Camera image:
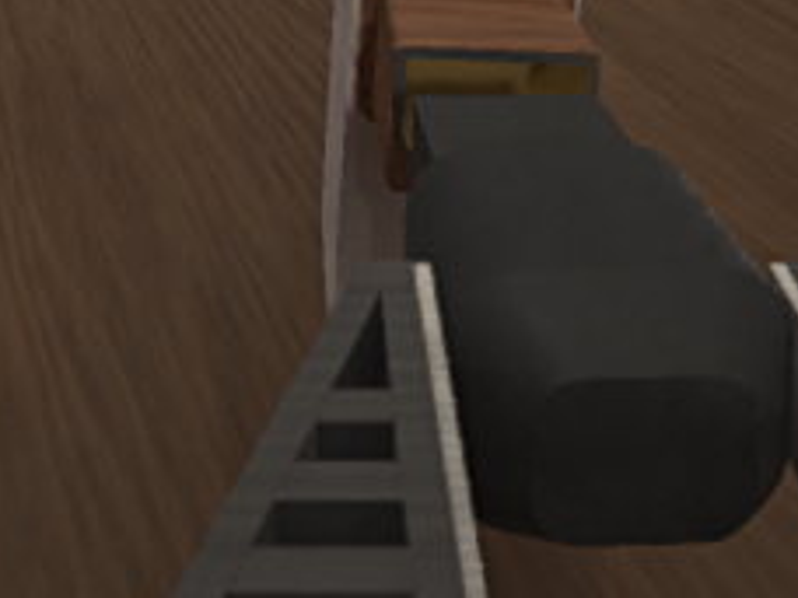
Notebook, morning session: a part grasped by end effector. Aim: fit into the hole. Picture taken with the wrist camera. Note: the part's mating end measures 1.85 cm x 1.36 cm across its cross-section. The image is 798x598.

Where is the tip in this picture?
(502, 159)
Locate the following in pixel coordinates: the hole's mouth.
(492, 123)
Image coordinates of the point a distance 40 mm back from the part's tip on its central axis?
(628, 424)
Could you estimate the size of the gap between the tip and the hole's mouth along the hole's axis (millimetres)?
7 mm
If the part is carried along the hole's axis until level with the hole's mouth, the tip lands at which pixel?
(489, 122)
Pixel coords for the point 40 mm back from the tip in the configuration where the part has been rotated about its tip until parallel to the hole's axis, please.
(612, 473)
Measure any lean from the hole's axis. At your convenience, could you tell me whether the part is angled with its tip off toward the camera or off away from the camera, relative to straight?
Away
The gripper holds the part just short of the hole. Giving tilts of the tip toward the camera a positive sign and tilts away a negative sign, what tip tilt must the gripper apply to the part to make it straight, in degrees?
+4°
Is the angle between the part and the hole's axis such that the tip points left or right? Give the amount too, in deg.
Left, 3°
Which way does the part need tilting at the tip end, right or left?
Right
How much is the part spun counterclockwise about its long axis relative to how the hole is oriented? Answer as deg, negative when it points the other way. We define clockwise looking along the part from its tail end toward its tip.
3
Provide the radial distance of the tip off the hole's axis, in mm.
0 mm
